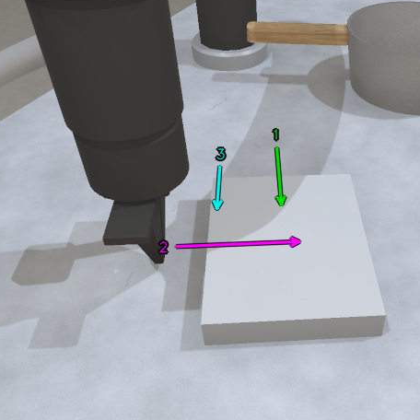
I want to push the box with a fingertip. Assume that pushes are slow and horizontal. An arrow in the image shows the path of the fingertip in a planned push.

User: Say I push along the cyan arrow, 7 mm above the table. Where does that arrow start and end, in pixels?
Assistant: From [219, 166] to [217, 208]

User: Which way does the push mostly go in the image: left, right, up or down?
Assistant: down

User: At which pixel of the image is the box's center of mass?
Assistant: [287, 247]

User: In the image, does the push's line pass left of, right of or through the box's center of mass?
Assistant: Left of it

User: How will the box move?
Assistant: It slides, and turns counterclockwise by about 10° (seen from above).
